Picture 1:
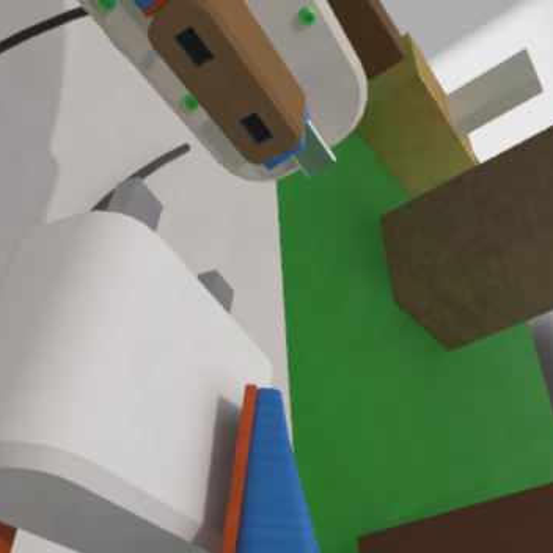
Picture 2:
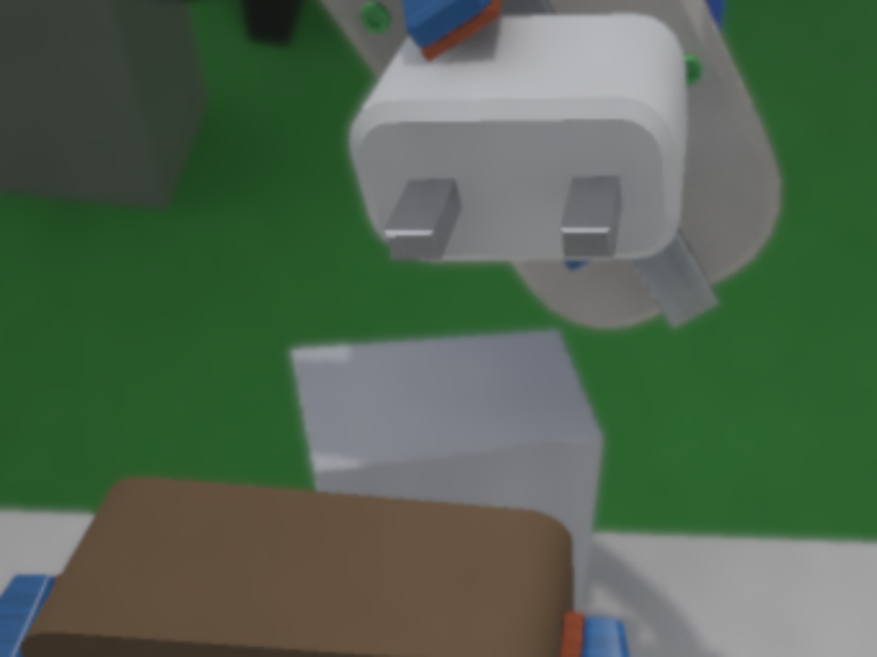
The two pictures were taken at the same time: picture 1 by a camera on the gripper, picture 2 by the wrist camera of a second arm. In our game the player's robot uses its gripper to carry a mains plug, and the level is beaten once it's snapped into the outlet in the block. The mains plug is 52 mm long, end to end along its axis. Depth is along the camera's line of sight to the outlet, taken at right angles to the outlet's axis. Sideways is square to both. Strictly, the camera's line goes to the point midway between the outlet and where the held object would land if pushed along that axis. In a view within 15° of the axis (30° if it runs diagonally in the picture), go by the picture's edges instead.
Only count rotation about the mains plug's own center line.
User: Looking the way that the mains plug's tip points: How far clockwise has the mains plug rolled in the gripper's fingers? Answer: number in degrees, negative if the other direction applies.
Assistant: -26
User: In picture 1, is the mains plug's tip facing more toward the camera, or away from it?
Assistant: Away
